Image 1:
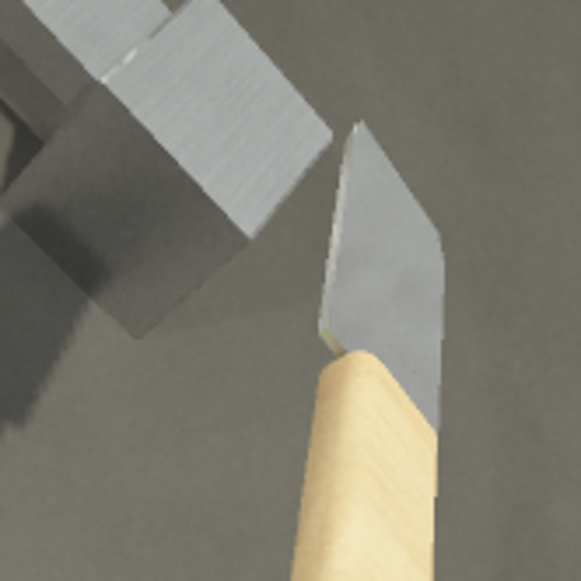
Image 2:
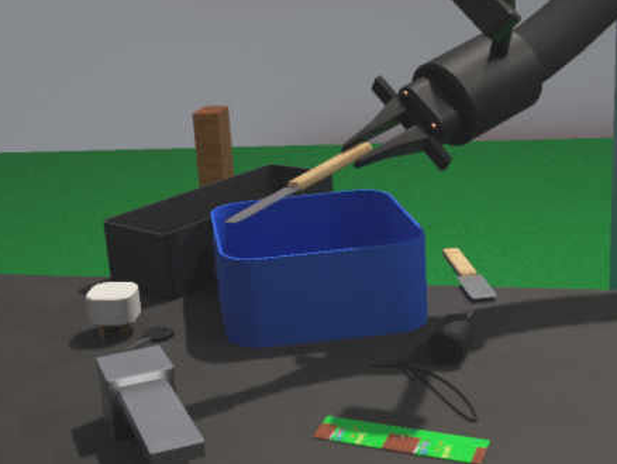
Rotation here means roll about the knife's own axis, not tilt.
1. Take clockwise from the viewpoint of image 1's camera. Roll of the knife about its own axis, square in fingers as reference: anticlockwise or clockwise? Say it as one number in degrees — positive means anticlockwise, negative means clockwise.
31
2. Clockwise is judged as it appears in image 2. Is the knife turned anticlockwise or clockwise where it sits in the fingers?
clockwise
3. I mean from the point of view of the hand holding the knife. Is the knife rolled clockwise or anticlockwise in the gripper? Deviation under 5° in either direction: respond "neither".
anticlockwise
